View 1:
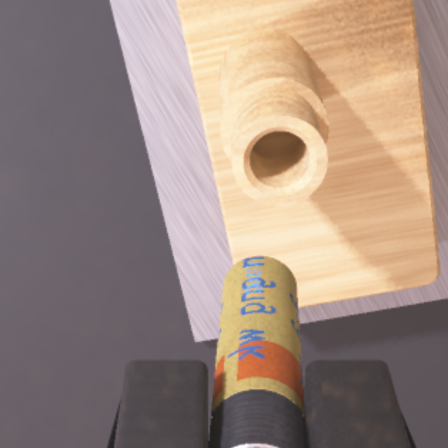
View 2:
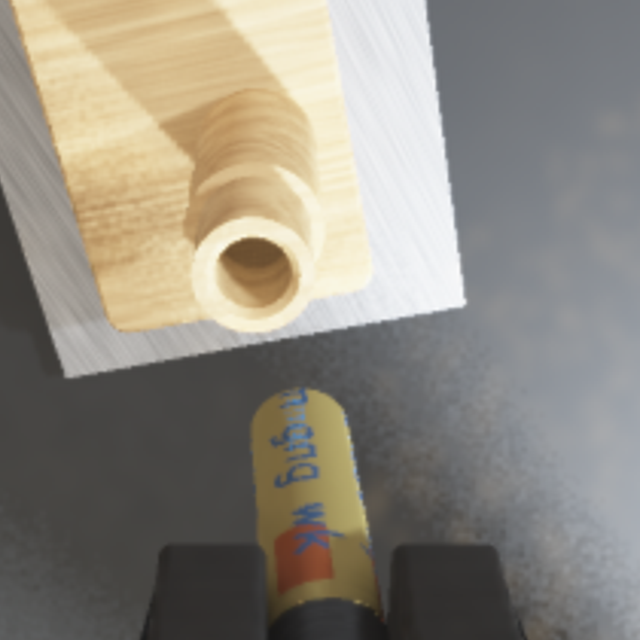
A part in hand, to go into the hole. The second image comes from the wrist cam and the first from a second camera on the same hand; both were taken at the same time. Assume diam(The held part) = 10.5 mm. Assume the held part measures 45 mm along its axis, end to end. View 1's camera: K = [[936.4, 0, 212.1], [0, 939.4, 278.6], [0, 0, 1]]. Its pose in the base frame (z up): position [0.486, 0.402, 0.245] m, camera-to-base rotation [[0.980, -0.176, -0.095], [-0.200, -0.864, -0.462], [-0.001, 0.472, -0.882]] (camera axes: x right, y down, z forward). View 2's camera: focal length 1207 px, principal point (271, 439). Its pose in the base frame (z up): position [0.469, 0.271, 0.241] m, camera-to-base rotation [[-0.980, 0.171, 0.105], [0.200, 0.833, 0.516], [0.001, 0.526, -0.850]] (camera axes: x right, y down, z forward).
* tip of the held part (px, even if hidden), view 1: (259, 288)
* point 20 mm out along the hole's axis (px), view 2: (251, 341)
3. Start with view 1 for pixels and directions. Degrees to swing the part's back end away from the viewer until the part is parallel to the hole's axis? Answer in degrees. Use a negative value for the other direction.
2
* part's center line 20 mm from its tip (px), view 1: (258, 362)
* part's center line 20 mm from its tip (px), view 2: (313, 542)
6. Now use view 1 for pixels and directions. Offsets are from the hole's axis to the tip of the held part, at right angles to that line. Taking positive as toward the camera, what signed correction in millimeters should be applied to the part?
+1.1 mm
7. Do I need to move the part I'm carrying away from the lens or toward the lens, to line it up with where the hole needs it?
I need to move it toward the lens.
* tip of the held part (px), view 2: (298, 428)
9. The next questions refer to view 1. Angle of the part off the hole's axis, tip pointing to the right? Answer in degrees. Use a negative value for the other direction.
3
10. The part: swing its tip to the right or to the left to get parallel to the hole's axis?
left
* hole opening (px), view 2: (253, 276)
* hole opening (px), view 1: (279, 162)
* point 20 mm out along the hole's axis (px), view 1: (287, 206)
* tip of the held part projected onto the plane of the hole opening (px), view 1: (249, 171)
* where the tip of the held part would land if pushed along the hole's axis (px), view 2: (292, 264)
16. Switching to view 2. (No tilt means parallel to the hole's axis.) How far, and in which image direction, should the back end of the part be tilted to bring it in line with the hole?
3° to the left
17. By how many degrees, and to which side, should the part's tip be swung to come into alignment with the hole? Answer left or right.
3 degrees, right
